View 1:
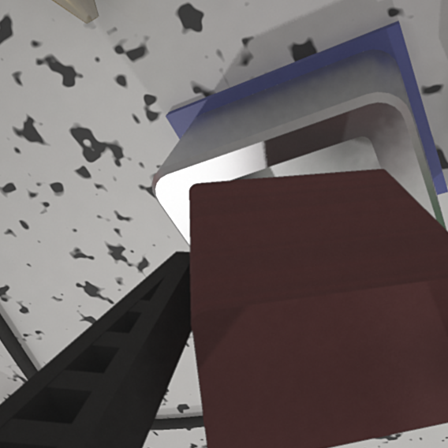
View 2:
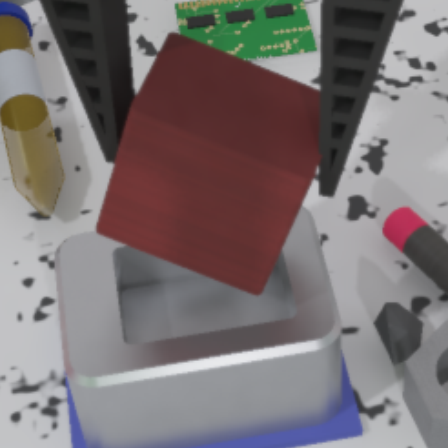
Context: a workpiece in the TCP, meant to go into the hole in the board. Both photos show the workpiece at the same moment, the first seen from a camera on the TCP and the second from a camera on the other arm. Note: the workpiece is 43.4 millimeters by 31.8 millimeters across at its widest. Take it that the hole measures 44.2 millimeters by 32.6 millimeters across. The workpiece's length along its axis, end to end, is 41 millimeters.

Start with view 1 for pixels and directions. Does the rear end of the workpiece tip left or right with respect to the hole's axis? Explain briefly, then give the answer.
Leading end at (293, 240)
30 mm back along its center line: (329, 328)
If it were straight, that would be at (274, 347)
The difference has a component of 50.8 px right
At about 5.81 px/mm, that's 50.8 / 5.81 = 8.7 mm
Its rear end leans asin(8.7 / 30) = 17° that way, so its leading end points left
Answer: right
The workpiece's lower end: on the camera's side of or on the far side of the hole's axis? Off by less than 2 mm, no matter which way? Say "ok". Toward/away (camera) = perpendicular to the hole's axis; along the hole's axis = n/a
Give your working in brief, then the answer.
View 1: leading end at (293, 240), hole at (307, 214)
View 2: leading end at (194, 222), hole at (202, 281)
Let g be the gap along the axis, d the offset away from view 1's camera, and s the offset to the right in view 1
s ≈ -2.5 mm
In view 1 it looks 6.3 mm out along the axis: 0.58 g + 0.82 d + 0.01 s = 6.3
In view 2 it looks 14.9 mm out along the axis: 0.63 g - 0.68 d - 0.36 s = 14.9
Solving: g = 17.3 mm, d = -4.5 mm
Answer: camera's side
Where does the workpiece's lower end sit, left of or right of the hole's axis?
left
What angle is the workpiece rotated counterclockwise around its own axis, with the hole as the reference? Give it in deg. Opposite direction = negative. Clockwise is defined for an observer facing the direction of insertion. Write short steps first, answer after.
Across its leading end, its midline runs from (195, 250) to (382, 230)
Matched to the hole, that would run from (207, 283) to (378, 197)
So it's rolled about 24° clockwise
Answer: -24
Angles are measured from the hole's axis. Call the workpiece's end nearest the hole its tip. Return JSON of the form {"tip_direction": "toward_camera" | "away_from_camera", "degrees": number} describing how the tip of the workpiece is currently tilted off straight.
{"tip_direction": "away_from_camera", "degrees": 10}
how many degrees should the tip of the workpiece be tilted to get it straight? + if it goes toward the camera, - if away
+10°
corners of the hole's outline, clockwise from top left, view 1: (204, 188), (368, 133), (406, 238), (259, 277)
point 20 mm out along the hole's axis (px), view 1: (300, 264)
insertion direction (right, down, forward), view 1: [0.08, -0.57, 0.82]
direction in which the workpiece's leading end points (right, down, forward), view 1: [-0.24, -0.45, 0.86]
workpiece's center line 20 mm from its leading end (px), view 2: (215, 166)
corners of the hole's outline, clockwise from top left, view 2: (111, 248), (275, 222), (298, 316), (124, 346)
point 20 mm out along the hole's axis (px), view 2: (196, 230)
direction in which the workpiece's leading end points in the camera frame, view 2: [-0.30, 0.65, 0.70]
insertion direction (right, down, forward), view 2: [0.03, 0.64, 0.77]
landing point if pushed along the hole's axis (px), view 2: (200, 266)
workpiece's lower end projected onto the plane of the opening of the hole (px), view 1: (300, 198)
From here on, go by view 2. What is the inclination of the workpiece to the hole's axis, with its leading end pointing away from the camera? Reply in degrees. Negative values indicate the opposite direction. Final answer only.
0
